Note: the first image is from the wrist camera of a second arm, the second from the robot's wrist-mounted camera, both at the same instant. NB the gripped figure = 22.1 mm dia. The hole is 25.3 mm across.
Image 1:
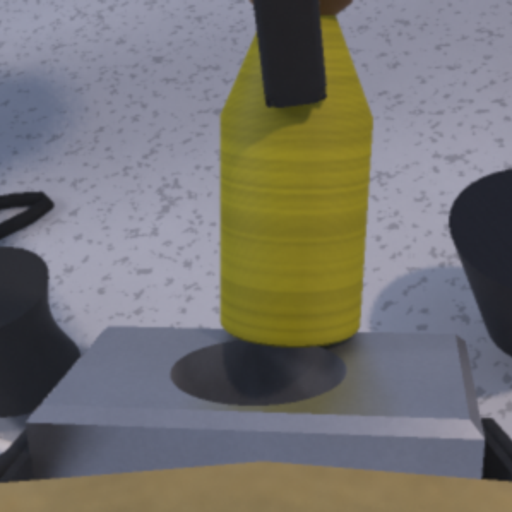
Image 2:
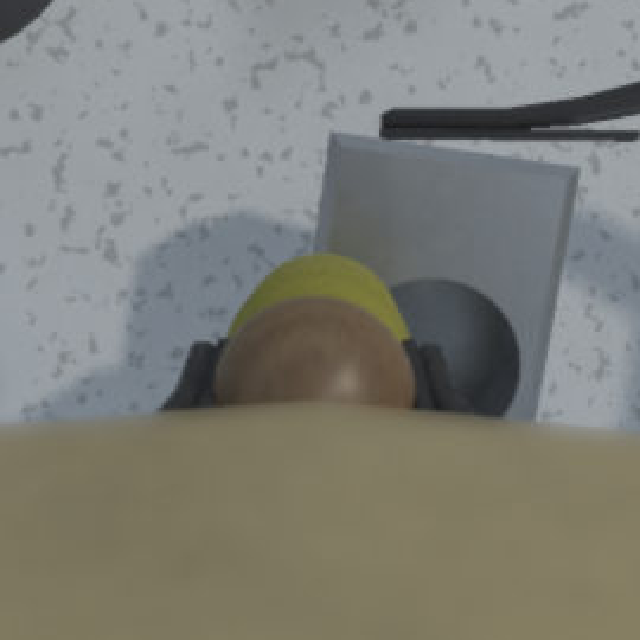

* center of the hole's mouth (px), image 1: (258, 369)
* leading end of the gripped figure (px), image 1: (290, 325)
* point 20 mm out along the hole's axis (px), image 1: (254, 231)
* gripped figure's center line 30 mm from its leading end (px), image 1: (296, 127)
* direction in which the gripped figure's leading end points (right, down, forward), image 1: [-0.02, 0.91, 0.40]
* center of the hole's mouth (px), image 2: (430, 367)
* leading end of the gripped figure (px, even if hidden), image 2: (321, 331)
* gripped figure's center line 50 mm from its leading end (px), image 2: (314, 389)
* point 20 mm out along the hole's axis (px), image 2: (444, 396)
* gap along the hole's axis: 1.2 mm
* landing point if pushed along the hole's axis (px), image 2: (321, 330)
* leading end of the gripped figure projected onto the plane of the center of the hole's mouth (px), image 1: (290, 331)

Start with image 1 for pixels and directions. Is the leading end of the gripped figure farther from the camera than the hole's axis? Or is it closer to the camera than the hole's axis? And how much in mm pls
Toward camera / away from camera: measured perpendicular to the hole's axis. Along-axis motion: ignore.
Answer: farther, 15.6 mm

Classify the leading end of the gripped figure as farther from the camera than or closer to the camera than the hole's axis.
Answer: farther

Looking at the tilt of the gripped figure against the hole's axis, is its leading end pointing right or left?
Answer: left

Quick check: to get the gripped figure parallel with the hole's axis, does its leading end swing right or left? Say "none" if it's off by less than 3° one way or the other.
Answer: none
